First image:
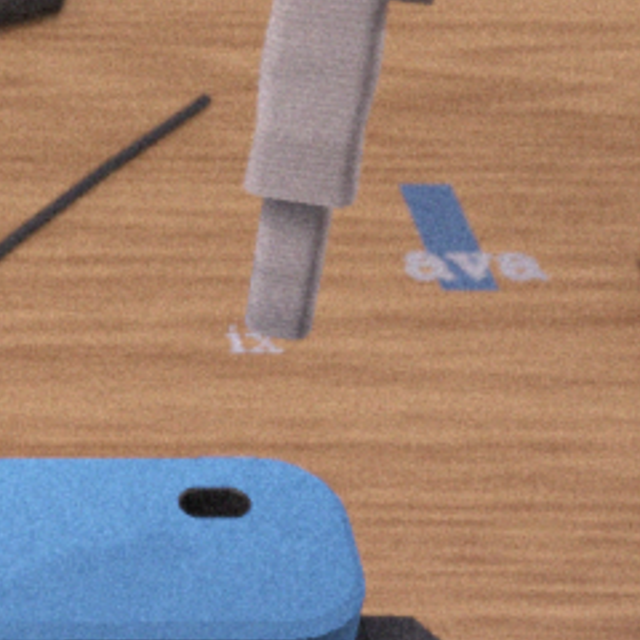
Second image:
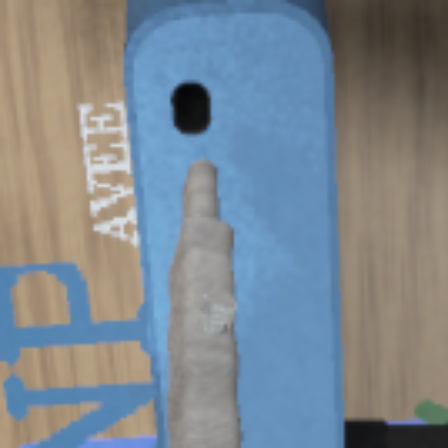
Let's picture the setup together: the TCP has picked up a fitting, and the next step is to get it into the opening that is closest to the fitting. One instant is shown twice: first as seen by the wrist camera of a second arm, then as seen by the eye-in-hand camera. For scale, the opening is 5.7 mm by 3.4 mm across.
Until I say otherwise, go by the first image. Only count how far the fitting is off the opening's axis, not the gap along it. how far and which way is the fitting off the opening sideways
2.8 mm right

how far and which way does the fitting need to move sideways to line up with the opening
2.8 mm left

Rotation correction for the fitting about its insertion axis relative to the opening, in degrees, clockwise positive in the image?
-17
